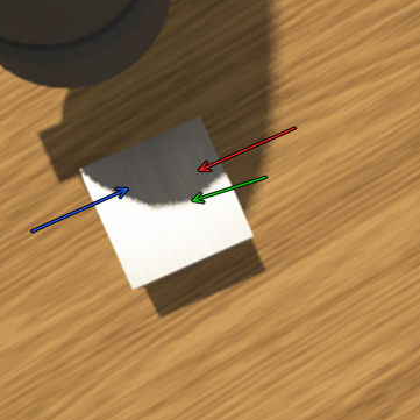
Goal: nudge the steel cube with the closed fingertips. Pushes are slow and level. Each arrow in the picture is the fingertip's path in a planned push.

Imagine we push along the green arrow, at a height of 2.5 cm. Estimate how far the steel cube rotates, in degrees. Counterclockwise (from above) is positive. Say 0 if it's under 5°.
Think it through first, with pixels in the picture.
The push goes from (265, 177) to (193, 200).
In the picture, it goes mostly left.
The center of mass is at (170, 208).
The push's line passes through the center of mass.
Pushing left, through the center of mass, slides it with almost no turn.
Answer: 0
